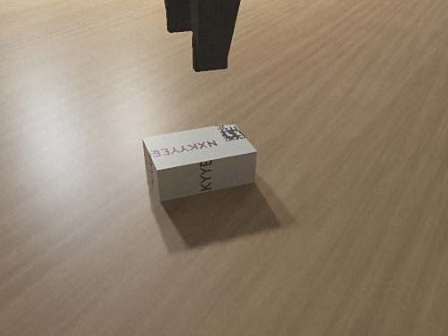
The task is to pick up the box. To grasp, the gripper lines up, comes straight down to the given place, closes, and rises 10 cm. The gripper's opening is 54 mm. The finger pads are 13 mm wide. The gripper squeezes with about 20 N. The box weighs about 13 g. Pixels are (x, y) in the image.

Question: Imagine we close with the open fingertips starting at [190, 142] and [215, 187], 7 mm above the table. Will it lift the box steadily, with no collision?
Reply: Yes
